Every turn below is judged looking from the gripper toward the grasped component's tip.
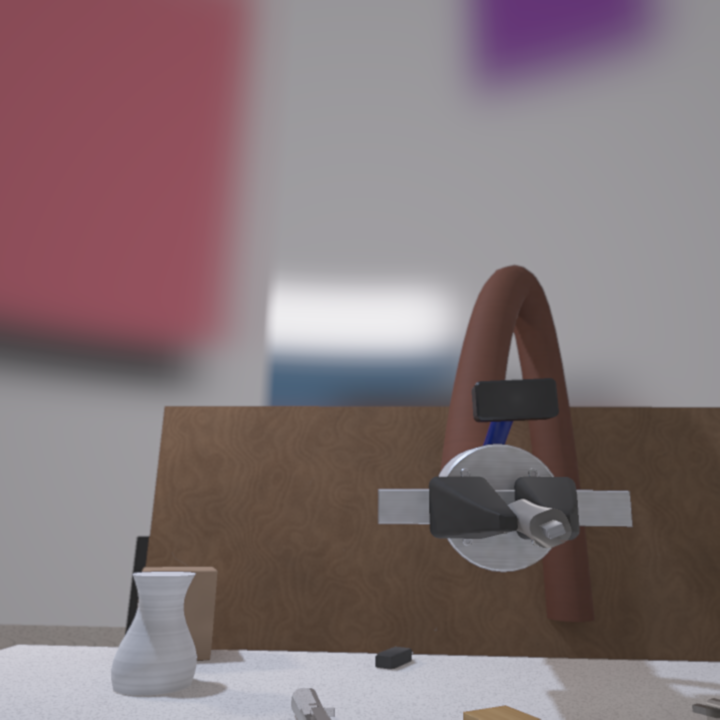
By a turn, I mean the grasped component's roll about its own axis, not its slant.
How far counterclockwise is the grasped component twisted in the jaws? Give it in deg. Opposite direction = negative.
-22
